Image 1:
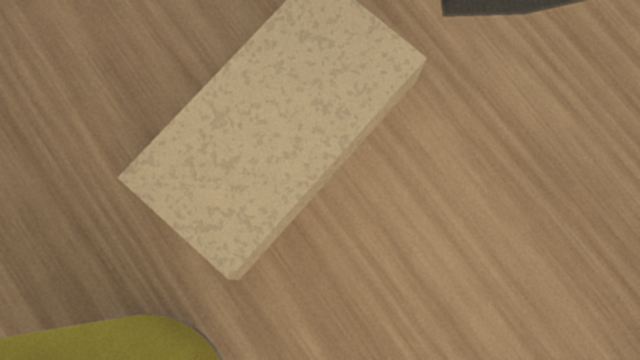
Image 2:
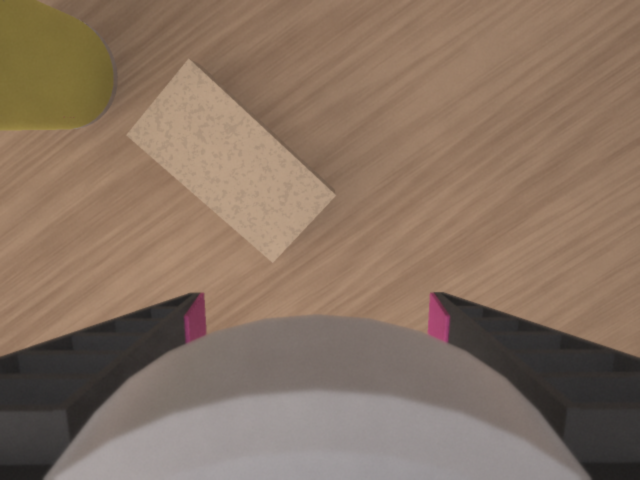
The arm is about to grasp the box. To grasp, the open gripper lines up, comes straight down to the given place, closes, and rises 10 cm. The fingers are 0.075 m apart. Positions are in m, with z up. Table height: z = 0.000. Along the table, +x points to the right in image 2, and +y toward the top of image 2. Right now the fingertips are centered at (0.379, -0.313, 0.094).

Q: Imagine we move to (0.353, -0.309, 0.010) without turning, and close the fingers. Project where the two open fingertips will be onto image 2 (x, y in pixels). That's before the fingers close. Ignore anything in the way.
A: (190, 241) and (338, 241)

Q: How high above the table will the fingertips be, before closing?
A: 0.010 m

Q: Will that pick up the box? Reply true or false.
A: false

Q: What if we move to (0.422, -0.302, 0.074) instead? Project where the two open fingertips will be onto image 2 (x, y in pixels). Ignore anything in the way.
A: (330, 264) and (531, 263)

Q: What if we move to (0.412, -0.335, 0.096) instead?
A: (302, 375) and (521, 374)

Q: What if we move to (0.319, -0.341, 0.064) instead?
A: (78, 347) and (261, 347)
